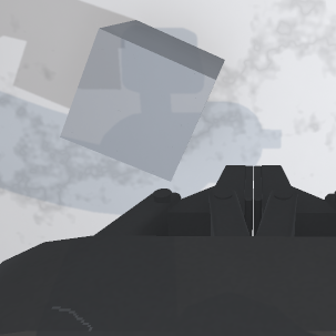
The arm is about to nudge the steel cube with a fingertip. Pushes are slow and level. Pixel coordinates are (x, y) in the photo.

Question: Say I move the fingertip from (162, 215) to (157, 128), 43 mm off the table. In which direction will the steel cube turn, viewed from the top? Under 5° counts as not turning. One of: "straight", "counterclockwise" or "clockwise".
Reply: counterclockwise
